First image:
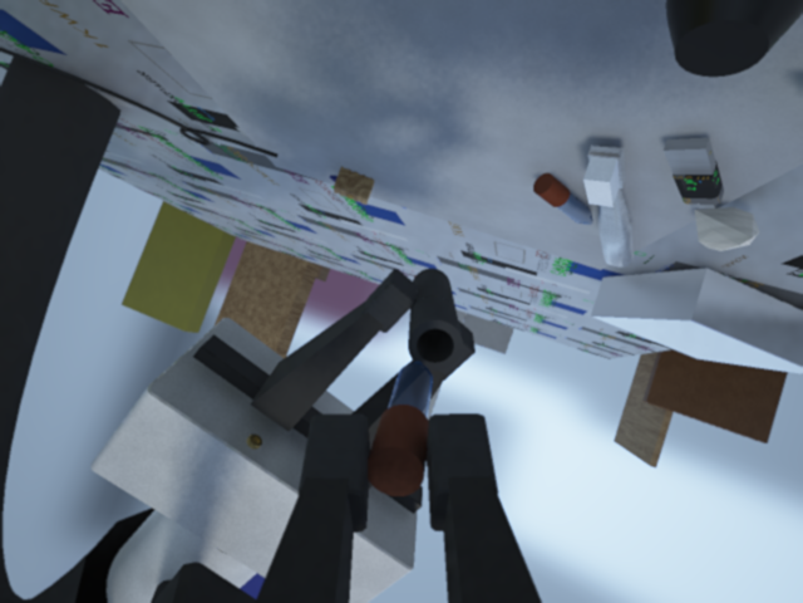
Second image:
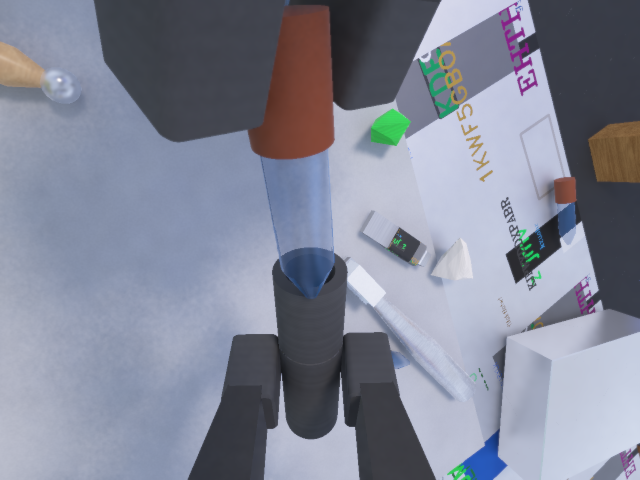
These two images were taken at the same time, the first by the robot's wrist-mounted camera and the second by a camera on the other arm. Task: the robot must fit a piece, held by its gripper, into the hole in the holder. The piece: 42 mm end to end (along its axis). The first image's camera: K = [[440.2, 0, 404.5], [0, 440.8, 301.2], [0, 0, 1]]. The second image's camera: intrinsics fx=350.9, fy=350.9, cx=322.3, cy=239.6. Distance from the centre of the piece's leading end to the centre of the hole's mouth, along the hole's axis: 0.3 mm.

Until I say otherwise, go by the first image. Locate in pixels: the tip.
(418, 364)

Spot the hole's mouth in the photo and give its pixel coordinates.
(435, 345)

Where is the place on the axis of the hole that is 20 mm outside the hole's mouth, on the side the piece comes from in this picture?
(437, 384)

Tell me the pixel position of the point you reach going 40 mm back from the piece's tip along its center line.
(396, 463)

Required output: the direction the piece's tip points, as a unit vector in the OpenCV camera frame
[0.13, -0.32, 0.94]

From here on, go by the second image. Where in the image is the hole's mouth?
(310, 269)

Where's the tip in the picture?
(311, 294)

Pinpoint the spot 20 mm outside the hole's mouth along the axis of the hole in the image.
(308, 174)

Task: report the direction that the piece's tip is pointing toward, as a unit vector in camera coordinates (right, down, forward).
[0.06, 0.78, 0.62]

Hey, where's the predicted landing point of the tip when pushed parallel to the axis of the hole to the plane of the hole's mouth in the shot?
(311, 295)

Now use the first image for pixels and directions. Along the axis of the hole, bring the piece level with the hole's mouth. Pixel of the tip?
(418, 364)

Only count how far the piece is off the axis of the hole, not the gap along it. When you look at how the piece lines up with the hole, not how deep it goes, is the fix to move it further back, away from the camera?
No

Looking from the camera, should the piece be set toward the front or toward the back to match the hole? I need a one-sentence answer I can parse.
It should be set toward the front.

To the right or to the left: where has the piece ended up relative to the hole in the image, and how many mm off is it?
To the left, 4.6 mm

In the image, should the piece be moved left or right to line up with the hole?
Right

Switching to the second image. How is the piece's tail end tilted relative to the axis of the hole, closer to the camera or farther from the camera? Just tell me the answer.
closer

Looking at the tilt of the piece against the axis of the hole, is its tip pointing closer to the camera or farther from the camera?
farther
